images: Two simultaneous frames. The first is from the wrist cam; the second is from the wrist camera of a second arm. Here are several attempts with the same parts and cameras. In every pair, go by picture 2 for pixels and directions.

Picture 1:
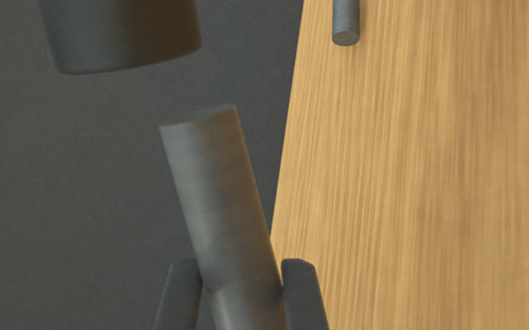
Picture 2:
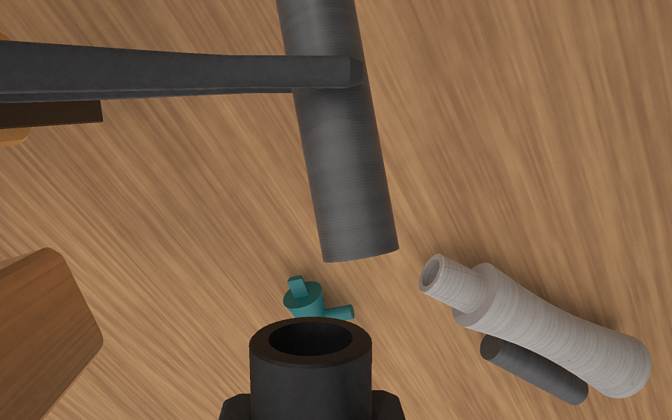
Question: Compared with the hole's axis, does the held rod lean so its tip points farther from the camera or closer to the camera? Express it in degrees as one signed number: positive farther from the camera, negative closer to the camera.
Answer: -6.0

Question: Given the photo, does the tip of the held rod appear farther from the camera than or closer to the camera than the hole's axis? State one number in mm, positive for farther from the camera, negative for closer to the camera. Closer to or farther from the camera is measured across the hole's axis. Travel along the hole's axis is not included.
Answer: 6.2
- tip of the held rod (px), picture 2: [360, 254]
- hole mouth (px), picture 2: [310, 337]
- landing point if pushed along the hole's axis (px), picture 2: [360, 322]

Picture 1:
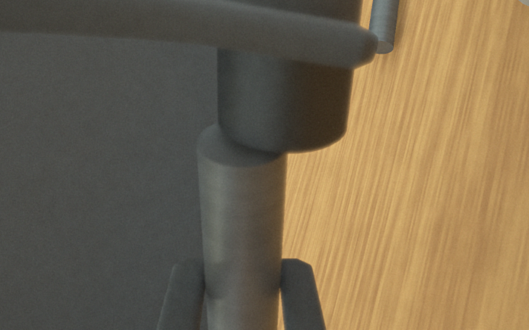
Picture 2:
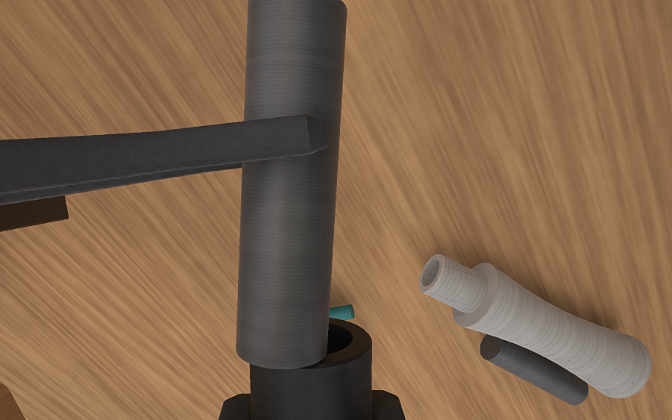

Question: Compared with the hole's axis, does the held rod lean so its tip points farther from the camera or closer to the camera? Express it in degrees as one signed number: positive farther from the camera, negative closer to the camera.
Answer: -0.6

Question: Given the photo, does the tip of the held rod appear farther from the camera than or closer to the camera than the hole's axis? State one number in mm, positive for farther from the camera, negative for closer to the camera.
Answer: -5.7
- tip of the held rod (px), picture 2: [281, 348]
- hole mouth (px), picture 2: [310, 337]
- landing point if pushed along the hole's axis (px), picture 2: [282, 354]

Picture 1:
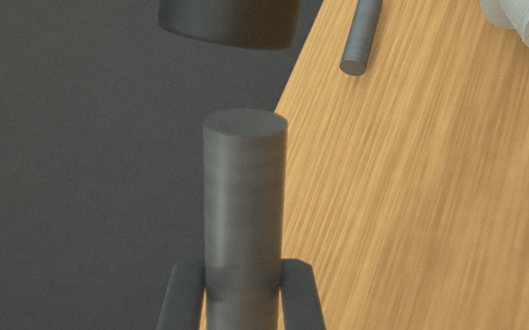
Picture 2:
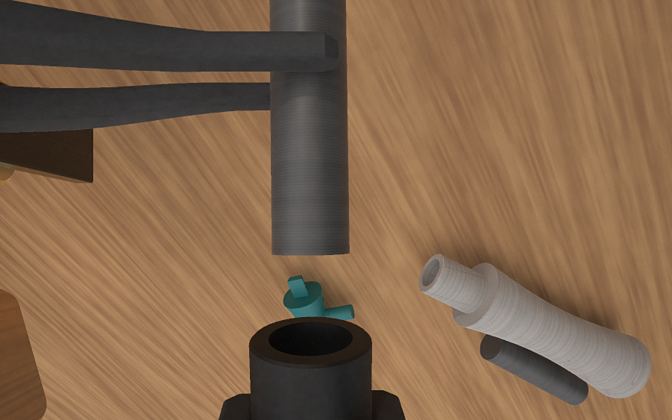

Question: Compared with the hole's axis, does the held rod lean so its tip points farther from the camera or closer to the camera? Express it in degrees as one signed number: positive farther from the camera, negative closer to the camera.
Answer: -8.4

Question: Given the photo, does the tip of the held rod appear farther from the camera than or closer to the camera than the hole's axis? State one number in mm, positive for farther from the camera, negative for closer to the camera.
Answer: 4.9
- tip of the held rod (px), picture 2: [310, 253]
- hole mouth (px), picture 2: [310, 337]
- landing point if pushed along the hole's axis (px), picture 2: [311, 325]

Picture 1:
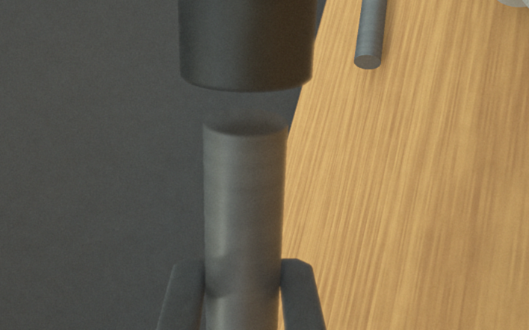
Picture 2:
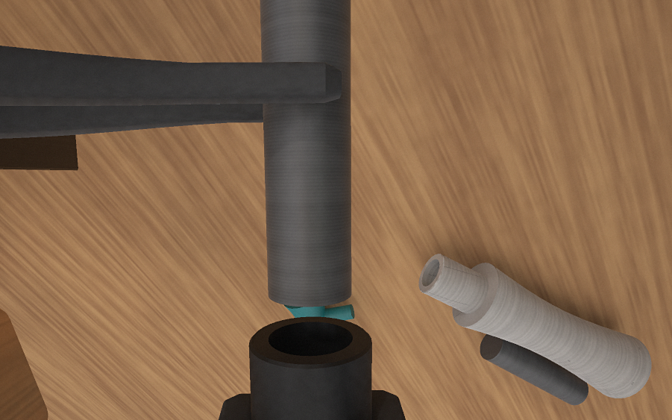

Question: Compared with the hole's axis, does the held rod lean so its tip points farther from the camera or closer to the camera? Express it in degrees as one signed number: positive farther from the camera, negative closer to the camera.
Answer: 0.0

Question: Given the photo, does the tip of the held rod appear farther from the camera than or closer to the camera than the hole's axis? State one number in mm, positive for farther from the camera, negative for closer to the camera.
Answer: 0.0
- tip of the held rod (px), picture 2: [309, 293]
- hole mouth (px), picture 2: [310, 337]
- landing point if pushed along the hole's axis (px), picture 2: [310, 337]

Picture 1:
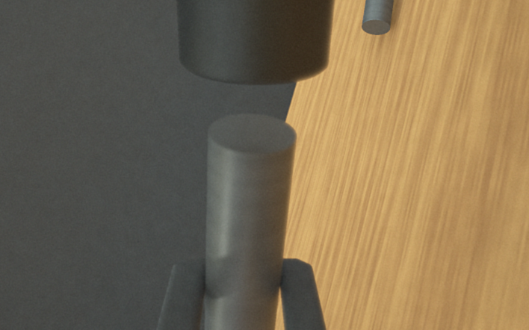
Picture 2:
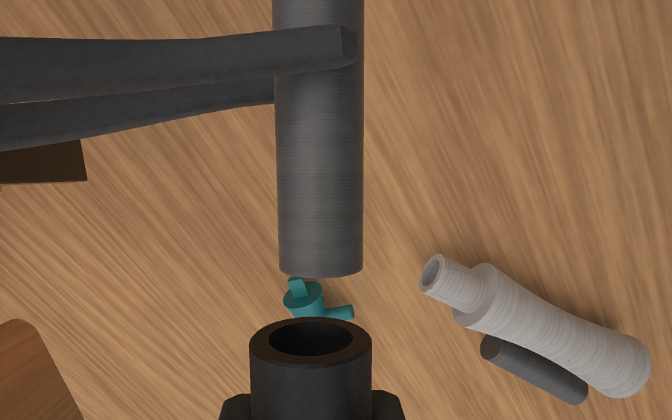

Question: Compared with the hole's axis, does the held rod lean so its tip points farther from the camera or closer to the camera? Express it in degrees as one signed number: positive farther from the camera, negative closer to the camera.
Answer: 2.0

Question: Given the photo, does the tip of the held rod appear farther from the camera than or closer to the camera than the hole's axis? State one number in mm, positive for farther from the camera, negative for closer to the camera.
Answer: 0.1
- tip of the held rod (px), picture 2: [321, 266]
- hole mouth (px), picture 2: [310, 337]
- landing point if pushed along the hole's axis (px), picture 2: [321, 336]
